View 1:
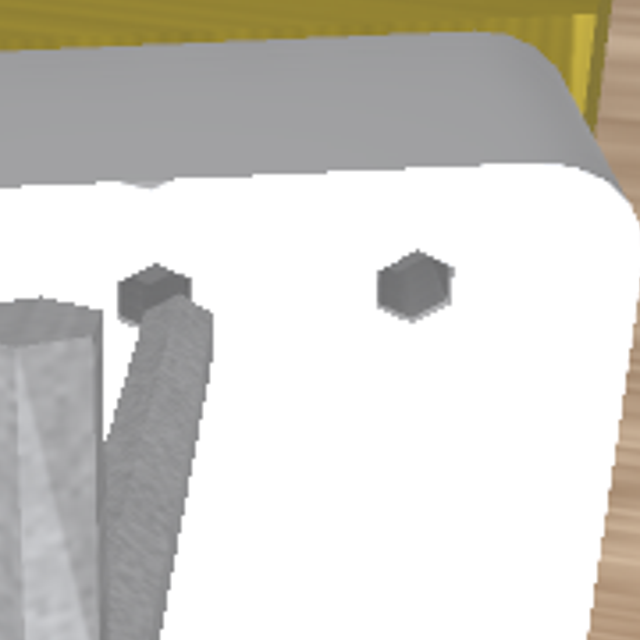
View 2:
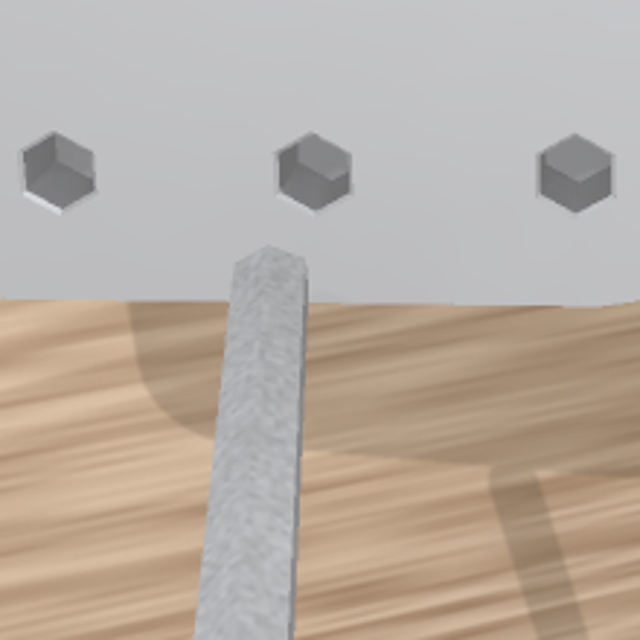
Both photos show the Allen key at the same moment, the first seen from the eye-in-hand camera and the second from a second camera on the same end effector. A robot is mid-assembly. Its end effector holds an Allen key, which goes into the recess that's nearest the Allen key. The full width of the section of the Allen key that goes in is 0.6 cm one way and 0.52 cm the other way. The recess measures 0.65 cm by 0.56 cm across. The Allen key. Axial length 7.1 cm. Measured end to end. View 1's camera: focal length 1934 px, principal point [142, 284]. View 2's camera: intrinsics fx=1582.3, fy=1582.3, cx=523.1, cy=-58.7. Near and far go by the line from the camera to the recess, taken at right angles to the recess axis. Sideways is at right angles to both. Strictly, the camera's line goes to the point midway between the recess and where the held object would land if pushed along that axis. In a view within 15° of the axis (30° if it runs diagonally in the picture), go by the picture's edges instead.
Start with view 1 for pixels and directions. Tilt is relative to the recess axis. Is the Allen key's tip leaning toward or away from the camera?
It's leaning away from the camera.

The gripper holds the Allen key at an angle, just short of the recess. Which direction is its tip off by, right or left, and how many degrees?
Right, 7.4 degrees

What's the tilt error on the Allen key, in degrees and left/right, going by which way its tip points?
7.4° right

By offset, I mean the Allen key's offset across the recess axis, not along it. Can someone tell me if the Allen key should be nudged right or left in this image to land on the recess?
It should be nudged left.

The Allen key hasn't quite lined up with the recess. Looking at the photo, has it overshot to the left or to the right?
It has overshot to the right.

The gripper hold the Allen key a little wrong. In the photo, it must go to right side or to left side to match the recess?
Left side

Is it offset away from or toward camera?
Toward

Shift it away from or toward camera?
Away

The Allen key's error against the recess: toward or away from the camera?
Toward
